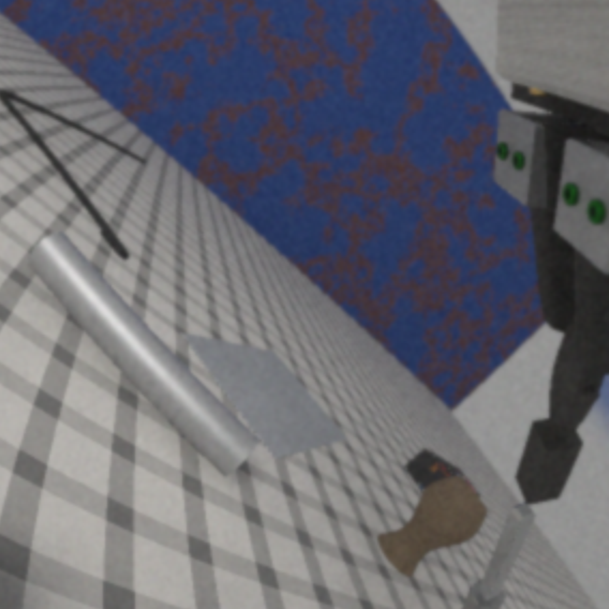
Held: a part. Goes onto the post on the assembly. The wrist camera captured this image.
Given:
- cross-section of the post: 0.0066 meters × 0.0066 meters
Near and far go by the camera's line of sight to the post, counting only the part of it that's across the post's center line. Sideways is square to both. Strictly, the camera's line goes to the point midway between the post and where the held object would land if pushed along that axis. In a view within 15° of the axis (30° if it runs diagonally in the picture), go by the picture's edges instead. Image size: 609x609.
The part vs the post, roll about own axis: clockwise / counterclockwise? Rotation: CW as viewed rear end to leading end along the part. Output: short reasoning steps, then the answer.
Across its leading end, its midline runs from (520, 491) to (553, 483)
Matched to the post, that would run from (522, 494) to (551, 480)
So it's rolled about 14° clockwise
So: clockwise

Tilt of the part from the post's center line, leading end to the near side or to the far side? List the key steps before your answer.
If it were straight, the part would be seen about 42° from end-on
It's seen about 40° from end-on
Its rear end leans 42 - 40 = 2° to the near side, so its leading end points to the far side
So: far side
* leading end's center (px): (537, 487)
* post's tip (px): (524, 510)
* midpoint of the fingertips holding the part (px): (586, 344)
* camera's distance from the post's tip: 16.3 cm
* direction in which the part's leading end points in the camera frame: [0.06, 0.79, 0.62]
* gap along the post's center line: 10.5 mm
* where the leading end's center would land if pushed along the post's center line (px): (528, 508)
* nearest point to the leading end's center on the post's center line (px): (532, 489)
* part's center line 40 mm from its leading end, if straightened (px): (573, 386)
